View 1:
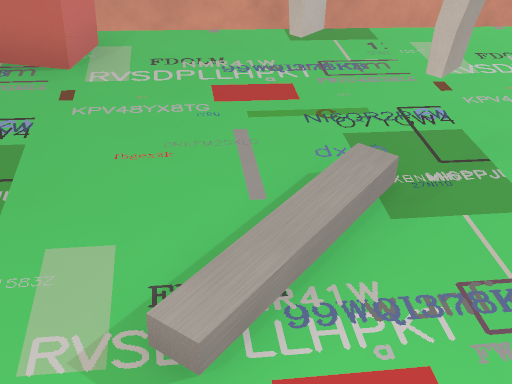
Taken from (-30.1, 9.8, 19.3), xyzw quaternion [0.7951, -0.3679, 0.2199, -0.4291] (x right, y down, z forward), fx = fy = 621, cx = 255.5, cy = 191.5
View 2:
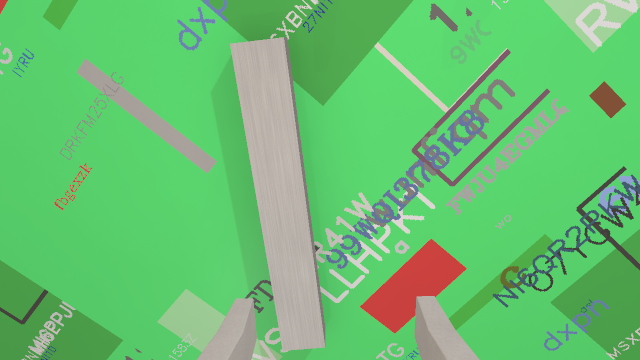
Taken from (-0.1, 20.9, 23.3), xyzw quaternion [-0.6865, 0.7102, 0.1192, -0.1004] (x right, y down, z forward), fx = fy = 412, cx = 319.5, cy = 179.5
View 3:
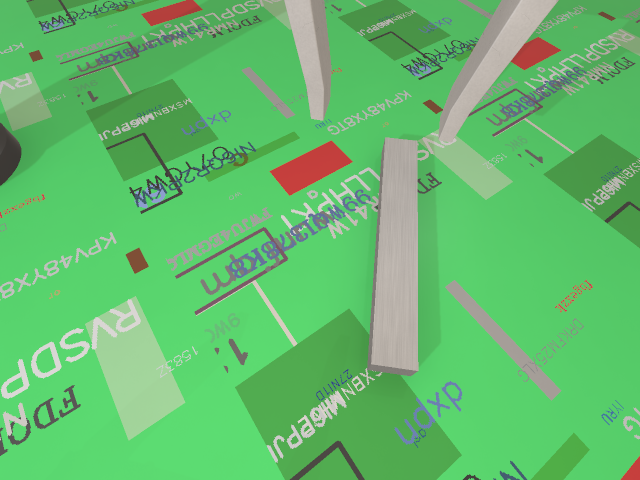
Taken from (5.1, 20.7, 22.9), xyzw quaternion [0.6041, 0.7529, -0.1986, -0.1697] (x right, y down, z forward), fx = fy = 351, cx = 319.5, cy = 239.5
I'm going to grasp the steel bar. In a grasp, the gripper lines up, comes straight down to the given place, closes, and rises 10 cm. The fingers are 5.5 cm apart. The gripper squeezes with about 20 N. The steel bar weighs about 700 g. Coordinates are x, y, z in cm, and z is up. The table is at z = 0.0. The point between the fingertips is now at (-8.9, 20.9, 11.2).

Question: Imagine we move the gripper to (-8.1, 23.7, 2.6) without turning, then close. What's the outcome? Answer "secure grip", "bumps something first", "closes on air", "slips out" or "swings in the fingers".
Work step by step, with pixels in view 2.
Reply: Open fingertips: (230, 207) and (332, 205)
Their height above the table: 2.6 cm
Way in: clear.
Between the pads: nothing. They close 0.9 cm short of it.
Answer: closes on air

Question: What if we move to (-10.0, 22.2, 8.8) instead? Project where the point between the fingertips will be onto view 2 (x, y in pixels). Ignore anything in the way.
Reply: (304, 303)

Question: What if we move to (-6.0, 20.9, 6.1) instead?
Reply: (332, 189)
